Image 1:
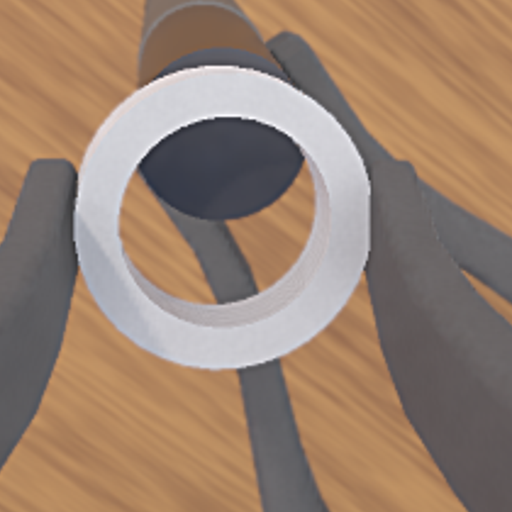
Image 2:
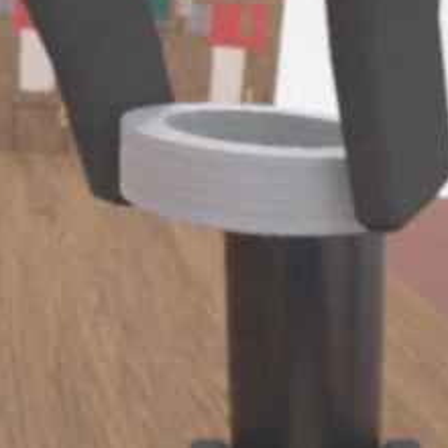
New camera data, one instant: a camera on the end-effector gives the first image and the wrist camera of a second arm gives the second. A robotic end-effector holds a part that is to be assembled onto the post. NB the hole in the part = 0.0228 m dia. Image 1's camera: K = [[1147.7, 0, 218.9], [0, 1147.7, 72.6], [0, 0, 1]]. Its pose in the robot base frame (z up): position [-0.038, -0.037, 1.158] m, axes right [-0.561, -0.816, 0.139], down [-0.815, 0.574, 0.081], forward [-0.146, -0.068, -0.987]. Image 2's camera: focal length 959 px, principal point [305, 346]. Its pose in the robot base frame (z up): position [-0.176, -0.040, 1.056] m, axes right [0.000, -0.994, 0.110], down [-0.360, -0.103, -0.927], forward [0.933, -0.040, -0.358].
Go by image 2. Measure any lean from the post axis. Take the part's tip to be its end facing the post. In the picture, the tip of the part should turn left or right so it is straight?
right

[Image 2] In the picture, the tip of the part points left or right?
left

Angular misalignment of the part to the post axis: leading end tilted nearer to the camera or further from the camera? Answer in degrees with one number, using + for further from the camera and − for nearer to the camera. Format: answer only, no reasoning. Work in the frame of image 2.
+1

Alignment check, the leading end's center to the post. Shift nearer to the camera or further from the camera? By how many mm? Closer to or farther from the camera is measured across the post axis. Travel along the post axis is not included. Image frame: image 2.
Further, 6.0 mm

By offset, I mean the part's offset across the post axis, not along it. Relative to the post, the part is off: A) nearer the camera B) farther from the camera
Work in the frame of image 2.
A
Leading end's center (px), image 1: [216, 206]
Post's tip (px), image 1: [221, 135]
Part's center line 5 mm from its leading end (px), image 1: [222, 216]
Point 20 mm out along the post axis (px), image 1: [232, 177]
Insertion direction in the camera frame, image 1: [-0.05, -0.15, 0.99]
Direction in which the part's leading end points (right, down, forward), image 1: [-0.13, -0.11, 0.99]
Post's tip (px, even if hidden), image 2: [305, 200]
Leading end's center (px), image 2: [262, 197]
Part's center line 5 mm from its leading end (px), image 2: [265, 153]
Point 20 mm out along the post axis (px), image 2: [305, 25]
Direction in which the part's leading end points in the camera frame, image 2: [-0.09, 0.92, 0.38]
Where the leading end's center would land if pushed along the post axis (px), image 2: [262, 212]
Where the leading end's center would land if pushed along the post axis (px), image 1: [216, 202]

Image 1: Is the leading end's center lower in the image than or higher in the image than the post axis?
Lower
